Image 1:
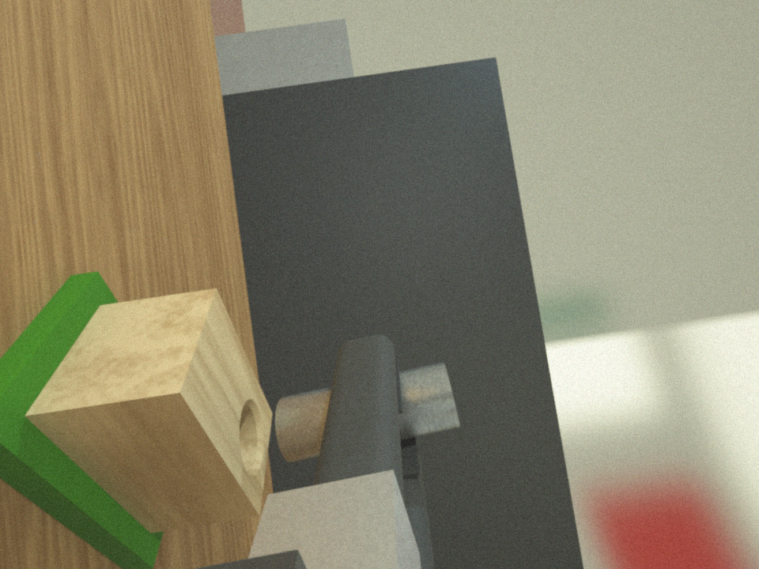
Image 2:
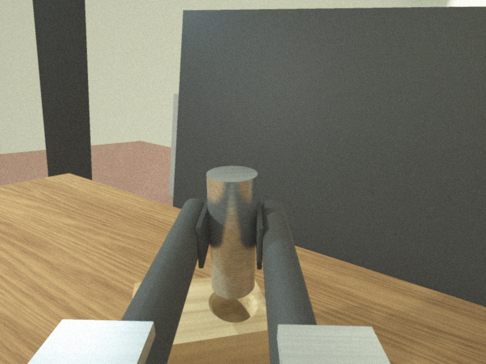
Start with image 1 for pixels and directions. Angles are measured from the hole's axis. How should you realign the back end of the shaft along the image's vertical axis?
Tilt it down
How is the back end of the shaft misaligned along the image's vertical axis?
Tilted up
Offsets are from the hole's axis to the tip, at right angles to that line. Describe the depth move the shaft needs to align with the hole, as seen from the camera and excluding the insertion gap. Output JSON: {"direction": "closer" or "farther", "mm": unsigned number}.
{"direction": "farther", "mm": 1.9}
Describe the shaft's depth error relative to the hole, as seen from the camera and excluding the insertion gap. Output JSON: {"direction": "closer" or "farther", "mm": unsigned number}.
{"direction": "closer", "mm": 1.9}
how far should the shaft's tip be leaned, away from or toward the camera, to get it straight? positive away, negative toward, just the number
-7°
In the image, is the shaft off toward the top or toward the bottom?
Top
